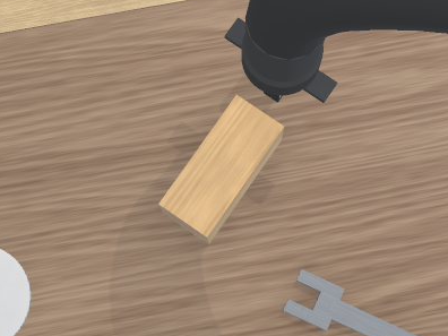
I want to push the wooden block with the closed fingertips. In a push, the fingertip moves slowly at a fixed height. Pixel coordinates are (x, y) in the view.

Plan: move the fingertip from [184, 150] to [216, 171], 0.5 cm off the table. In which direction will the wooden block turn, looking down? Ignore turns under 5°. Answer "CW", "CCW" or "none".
none
